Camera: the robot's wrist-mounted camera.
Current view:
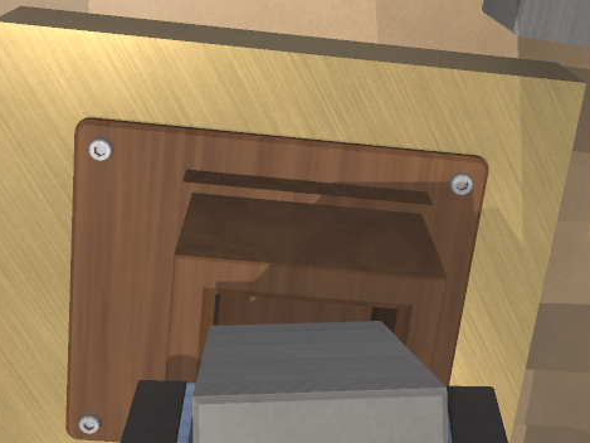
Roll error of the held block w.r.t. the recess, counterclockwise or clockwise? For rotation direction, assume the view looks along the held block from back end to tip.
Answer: counterclockwise
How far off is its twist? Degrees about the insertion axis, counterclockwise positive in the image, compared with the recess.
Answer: +6
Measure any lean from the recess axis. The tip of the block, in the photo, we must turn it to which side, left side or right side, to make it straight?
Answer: right
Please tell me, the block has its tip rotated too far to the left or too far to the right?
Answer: Too far to the left.
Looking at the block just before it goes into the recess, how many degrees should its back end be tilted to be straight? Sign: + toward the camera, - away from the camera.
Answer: -20°
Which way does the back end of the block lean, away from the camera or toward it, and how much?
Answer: Toward the camera, 20 degrees.
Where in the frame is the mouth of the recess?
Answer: (297, 387)
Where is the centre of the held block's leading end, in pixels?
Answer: (296, 409)
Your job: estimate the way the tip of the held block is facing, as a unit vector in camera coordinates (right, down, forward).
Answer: [-0.08, 0.06, 1.00]
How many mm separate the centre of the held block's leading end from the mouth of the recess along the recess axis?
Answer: 6.3 mm
